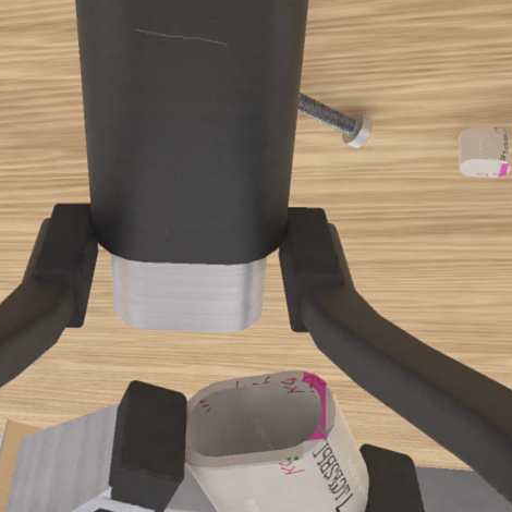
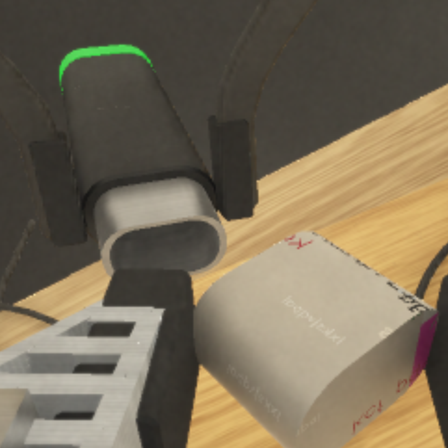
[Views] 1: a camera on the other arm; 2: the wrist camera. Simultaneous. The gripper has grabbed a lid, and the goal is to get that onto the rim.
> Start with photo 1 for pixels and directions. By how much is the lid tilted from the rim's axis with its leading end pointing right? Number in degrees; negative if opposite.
-22

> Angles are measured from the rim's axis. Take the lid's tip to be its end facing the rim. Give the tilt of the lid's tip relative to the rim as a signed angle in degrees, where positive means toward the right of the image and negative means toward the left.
-22°

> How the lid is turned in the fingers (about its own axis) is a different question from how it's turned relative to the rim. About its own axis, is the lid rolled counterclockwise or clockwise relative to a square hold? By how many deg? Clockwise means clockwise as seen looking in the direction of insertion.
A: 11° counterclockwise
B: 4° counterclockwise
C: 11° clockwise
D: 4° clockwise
B

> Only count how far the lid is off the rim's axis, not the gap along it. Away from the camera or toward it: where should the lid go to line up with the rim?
Away from it

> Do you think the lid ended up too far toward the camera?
Yes

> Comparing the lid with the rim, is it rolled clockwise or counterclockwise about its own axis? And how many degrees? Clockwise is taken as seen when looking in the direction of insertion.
5° counterclockwise

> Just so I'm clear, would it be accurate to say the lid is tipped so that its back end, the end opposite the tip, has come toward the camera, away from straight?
No

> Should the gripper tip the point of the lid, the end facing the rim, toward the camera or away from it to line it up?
Away from it

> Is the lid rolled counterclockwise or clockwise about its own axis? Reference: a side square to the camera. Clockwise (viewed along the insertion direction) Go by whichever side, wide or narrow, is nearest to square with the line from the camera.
counterclockwise
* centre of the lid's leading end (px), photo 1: [252, 417]
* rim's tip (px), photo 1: [188, 300]
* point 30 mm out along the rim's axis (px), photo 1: [186, 428]
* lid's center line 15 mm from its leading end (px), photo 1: [281, 469]
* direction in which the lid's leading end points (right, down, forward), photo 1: [-0.37, -0.73, -0.57]
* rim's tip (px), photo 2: [166, 251]
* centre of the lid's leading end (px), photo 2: [261, 297]
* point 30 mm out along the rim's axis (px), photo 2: [206, 370]
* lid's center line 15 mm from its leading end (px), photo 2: [332, 354]
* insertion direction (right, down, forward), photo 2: [-0.32, -0.61, 0.72]
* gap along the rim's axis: 21.8 mm
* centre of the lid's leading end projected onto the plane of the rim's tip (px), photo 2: [223, 222]
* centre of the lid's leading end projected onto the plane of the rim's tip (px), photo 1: [260, 321]

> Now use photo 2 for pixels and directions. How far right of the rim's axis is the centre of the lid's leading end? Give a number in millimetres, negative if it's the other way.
11.2

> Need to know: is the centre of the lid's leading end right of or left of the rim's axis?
right
